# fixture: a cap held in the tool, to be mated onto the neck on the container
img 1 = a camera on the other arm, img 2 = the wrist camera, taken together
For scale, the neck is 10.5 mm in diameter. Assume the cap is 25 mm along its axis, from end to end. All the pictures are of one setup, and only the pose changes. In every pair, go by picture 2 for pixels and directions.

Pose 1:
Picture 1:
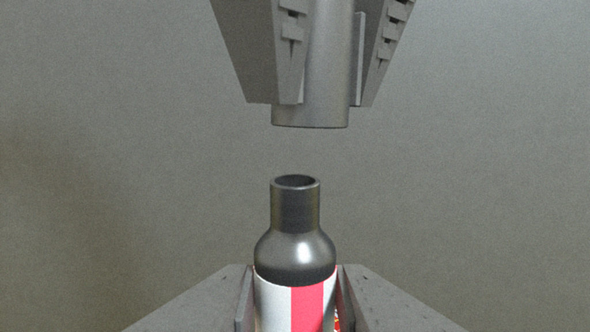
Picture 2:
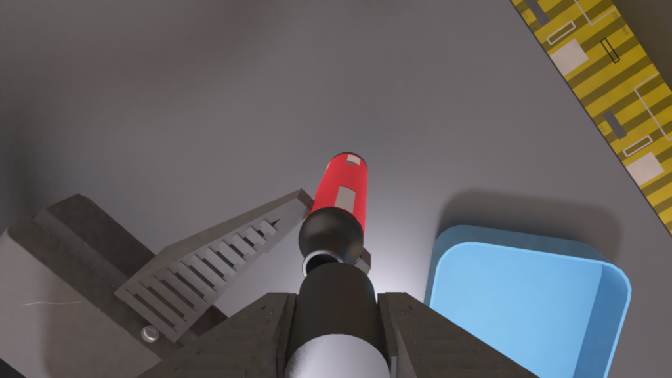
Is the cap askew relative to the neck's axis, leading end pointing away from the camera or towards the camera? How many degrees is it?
3° away
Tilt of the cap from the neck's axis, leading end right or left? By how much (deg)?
5° left
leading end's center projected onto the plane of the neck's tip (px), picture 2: (340, 271)
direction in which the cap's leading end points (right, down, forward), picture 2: [0.00, -0.26, 0.97]

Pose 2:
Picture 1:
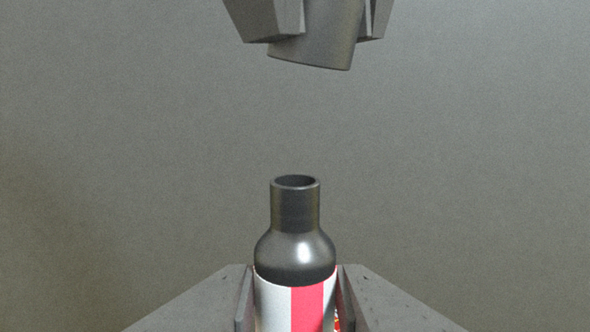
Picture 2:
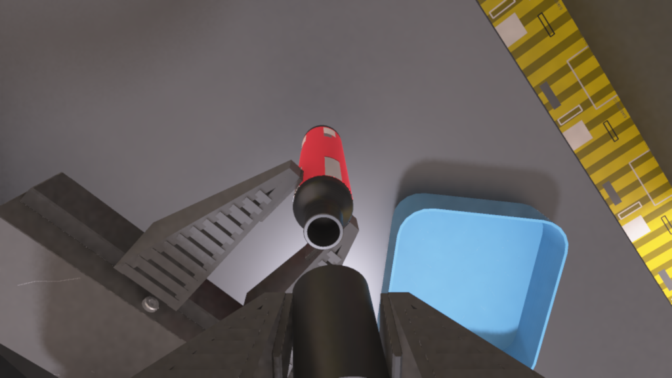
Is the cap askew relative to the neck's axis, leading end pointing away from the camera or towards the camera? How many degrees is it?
10° towards
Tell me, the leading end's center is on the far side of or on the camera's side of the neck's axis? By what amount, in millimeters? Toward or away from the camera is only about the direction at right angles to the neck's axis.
2.3 mm to the far side
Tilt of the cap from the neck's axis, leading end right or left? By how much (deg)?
4° left
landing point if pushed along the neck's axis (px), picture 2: (328, 239)
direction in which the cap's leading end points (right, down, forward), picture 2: [-0.10, -0.52, 0.85]
